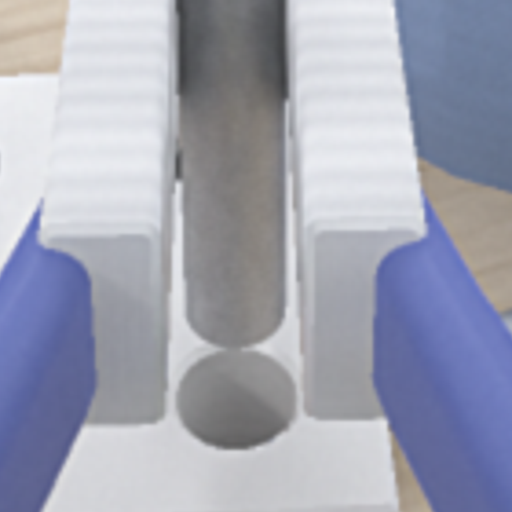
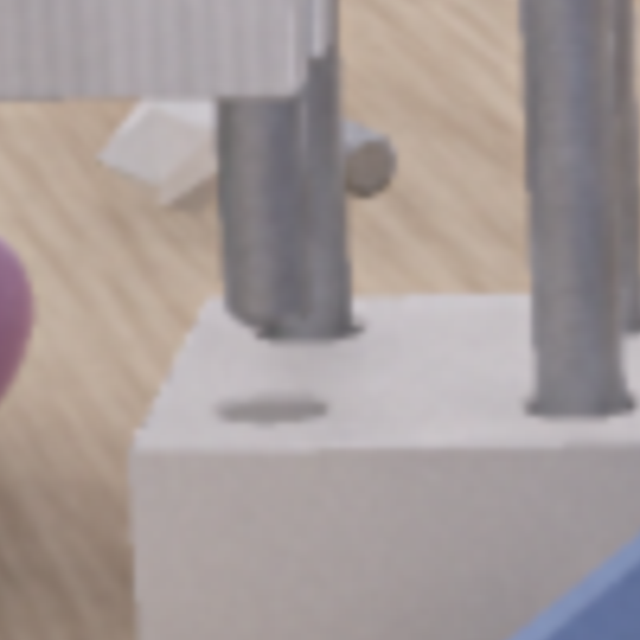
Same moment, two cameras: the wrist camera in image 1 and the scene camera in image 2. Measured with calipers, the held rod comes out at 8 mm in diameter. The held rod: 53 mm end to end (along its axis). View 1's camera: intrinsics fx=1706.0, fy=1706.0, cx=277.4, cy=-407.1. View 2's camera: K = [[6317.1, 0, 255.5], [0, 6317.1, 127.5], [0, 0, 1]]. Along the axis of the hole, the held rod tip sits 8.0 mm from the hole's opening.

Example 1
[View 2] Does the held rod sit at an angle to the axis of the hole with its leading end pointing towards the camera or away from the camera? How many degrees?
0°
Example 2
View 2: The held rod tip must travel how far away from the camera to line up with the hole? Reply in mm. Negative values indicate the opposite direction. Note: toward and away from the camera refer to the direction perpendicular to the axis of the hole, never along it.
0
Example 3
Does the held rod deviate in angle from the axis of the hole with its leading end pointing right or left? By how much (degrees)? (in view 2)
0°
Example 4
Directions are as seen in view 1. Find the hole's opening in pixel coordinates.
(236, 391)
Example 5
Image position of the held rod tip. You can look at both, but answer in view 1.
(235, 317)
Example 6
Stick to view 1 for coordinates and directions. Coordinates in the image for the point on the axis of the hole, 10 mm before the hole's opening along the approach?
(235, 298)
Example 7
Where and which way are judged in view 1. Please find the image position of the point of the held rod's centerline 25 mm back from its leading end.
(232, 61)
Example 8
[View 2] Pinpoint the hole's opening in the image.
(274, 406)
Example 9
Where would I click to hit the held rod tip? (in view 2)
(270, 317)
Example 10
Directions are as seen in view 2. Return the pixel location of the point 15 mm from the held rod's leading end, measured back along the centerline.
(261, 150)
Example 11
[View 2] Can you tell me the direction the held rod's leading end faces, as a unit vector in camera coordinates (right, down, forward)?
[0.05, 0.97, 0.22]
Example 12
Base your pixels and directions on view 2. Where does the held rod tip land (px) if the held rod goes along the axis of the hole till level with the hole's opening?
(274, 406)
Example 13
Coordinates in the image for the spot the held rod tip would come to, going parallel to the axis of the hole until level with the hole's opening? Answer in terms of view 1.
(236, 391)
